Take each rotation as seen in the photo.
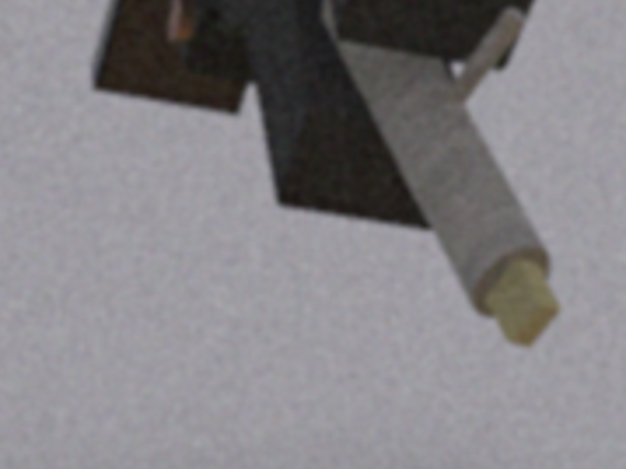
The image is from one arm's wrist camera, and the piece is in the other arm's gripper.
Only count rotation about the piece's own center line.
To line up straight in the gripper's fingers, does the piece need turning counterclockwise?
Yes
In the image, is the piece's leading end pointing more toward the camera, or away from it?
Toward
